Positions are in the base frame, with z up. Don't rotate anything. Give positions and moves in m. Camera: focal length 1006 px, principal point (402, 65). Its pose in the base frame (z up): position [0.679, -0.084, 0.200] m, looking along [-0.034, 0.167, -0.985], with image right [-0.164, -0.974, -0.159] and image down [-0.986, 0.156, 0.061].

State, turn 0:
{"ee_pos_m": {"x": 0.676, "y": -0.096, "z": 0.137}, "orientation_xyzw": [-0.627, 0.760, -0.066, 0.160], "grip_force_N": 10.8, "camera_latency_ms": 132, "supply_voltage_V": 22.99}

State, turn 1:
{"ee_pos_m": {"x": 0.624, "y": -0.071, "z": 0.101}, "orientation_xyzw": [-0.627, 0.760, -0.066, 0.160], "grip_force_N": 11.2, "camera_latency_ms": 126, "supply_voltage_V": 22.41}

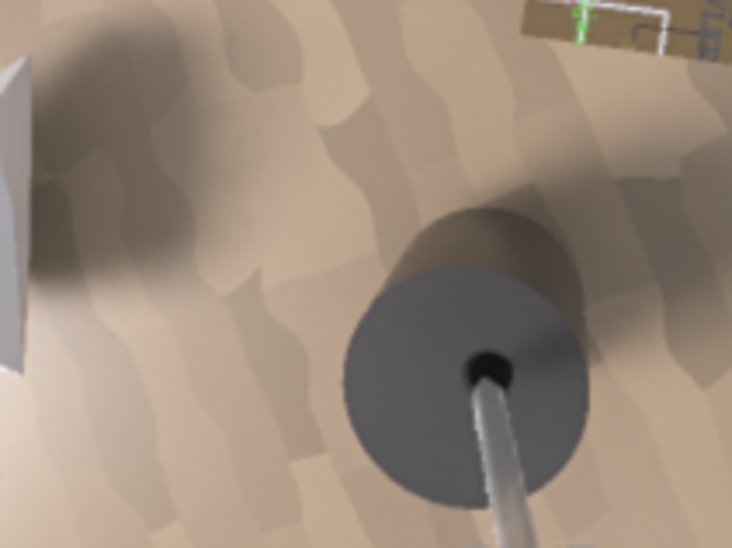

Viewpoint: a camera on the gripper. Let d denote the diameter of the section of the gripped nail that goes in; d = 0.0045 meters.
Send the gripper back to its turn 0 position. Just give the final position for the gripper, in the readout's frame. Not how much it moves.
{"x": 0.676, "y": -0.096, "z": 0.137}
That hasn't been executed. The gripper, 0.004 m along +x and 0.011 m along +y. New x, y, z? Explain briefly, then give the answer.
Now at {"x": 0.624, "y": -0.071, "z": 0.101}
Move by {"x": 0.004, "y": 0.011, "z": 0.000}
x: 0.624 + 0.004 = 0.628
y: -0.071 + 0.011 = -0.060
z: 0.101 + 0.000 = 0.101
So: {"x": 0.628, "y": -0.060, "z": 0.101}
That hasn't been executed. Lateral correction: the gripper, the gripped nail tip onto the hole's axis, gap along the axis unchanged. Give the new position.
{"x": 0.624, "y": -0.072, "z": 0.101}
